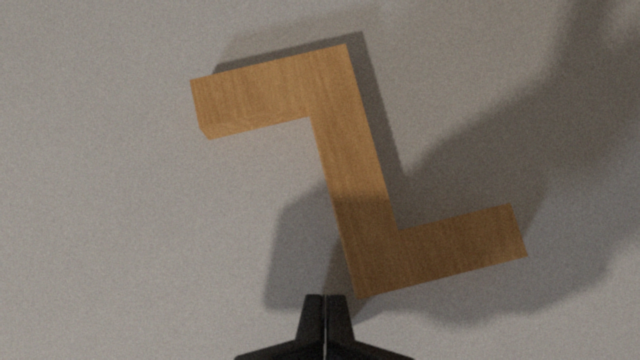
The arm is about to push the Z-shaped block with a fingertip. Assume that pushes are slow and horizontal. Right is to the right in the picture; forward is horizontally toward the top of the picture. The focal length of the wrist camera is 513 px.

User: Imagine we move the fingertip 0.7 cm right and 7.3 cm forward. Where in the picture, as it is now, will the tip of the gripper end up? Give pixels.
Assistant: (342, 112)

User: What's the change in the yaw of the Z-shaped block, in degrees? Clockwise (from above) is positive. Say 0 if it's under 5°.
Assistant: 0

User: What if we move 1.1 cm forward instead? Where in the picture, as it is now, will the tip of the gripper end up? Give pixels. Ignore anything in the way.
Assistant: (325, 284)

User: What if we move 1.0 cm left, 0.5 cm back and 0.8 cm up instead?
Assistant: (295, 332)
